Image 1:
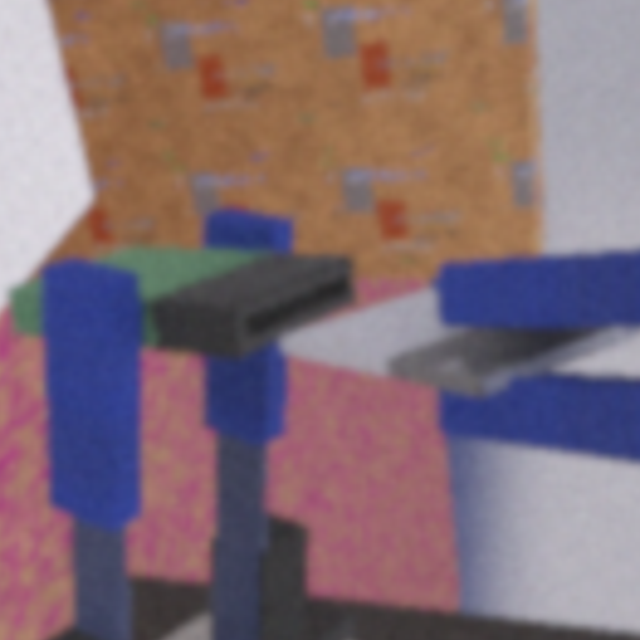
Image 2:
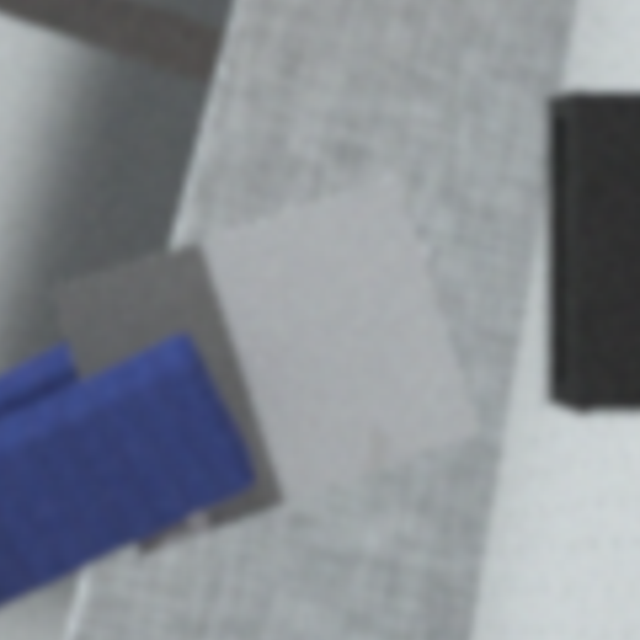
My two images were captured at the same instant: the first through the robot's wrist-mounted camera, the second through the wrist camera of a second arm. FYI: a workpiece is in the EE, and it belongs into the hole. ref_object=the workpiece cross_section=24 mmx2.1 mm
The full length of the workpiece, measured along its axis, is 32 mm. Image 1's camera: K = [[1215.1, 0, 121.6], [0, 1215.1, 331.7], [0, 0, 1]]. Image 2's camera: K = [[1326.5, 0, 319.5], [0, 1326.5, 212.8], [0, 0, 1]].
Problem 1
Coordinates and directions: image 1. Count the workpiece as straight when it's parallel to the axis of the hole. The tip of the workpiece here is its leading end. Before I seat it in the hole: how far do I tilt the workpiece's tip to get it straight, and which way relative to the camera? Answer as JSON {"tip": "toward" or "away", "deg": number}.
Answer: {"tip": "toward", "deg": 18}

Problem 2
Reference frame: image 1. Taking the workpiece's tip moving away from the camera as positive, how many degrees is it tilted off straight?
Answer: 18°

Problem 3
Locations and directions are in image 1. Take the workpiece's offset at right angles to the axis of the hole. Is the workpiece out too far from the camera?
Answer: No

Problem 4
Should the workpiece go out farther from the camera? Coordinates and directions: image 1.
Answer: Yes

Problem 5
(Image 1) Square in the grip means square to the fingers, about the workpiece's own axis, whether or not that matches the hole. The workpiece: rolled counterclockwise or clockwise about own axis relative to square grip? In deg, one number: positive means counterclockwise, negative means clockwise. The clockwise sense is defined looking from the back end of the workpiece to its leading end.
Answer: +14
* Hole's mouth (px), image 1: (299, 305)
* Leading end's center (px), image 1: (356, 320)
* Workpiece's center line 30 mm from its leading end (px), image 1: (549, 353)
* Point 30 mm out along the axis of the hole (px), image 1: (514, 321)
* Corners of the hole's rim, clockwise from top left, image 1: (244, 318), (347, 274), (349, 293), (246, 339)
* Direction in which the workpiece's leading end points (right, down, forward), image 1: [-0.50, -0.12, 0.86]
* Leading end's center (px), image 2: (438, 303)
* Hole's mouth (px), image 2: (559, 251)
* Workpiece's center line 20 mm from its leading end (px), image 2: (227, 377)
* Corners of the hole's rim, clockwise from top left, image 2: (553, 117), (565, 115), (565, 387), (553, 383)
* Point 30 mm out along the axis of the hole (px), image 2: (234, 253)
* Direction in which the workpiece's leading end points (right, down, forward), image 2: [0.94, -0.31, 0.17]
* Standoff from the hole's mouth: 11 mm
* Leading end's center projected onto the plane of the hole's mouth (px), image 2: (558, 301)
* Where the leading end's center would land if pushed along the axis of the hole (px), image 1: (280, 313)

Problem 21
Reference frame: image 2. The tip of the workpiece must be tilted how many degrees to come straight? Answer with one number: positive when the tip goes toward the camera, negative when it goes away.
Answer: -3°
